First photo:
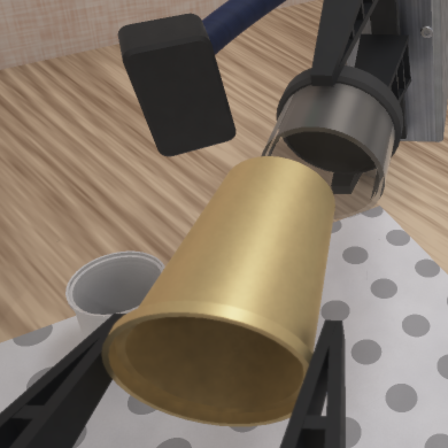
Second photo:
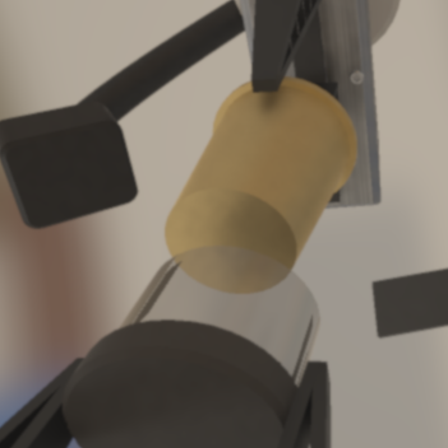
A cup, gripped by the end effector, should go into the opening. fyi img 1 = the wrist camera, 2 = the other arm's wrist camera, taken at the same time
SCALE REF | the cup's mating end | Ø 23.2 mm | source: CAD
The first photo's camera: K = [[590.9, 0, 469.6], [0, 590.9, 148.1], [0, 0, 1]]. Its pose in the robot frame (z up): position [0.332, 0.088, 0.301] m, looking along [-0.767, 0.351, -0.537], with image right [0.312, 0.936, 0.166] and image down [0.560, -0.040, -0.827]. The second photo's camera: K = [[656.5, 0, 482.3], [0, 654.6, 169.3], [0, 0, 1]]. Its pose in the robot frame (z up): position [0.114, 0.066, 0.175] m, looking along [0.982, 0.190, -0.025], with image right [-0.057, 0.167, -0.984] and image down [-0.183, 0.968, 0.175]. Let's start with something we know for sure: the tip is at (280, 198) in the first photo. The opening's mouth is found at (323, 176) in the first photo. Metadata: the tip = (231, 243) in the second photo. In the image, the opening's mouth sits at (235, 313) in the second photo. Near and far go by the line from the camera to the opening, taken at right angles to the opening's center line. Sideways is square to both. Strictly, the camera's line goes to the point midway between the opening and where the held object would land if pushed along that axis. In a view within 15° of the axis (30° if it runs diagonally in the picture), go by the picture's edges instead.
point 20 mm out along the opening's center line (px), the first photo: (301, 242)
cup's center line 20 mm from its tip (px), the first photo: (251, 273)
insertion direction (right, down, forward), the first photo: [0.03, -0.63, 0.77]
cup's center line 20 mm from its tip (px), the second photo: (262, 186)
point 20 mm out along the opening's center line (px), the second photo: (269, 242)
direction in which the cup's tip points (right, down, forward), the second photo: [0.01, 0.49, -0.87]
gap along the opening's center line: 11.1 mm
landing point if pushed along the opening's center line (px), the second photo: (208, 284)
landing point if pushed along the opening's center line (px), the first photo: (293, 164)
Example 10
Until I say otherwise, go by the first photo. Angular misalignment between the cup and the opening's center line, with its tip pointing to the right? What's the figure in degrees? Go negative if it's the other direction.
-1
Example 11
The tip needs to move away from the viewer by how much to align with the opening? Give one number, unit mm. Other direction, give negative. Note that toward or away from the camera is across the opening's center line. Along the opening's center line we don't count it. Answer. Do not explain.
0.6
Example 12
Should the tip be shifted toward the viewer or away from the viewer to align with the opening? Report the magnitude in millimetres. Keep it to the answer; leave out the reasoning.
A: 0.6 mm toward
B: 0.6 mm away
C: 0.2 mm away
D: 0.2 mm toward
B
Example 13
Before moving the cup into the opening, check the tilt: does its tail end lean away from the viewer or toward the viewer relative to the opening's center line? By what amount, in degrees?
1 degree toward
